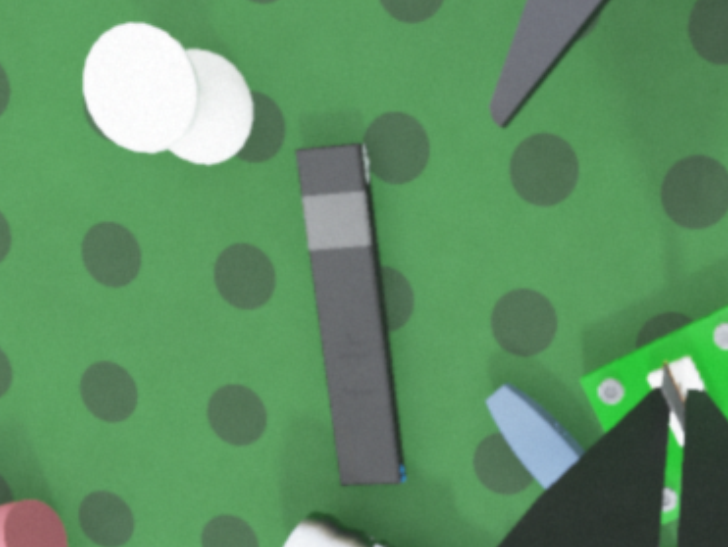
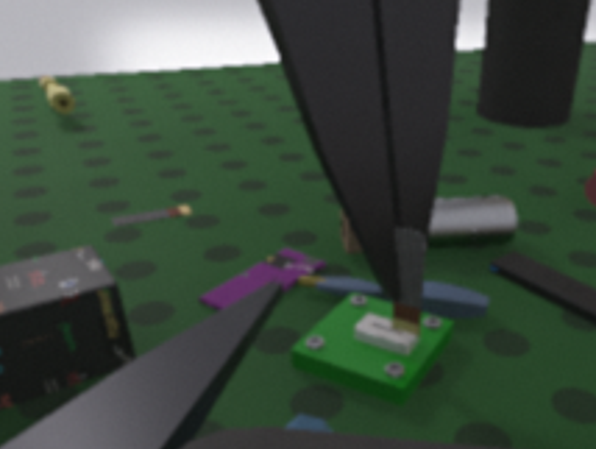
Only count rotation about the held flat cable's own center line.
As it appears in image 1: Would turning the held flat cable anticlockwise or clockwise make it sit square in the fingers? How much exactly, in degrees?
Clockwise, 29°
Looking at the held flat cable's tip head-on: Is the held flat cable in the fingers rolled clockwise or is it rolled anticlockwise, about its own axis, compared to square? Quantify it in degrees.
Clockwise, 29°
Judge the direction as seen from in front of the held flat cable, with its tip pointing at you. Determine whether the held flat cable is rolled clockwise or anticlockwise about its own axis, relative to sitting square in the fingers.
Clockwise
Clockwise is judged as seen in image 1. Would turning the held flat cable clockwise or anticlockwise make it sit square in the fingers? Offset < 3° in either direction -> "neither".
Clockwise
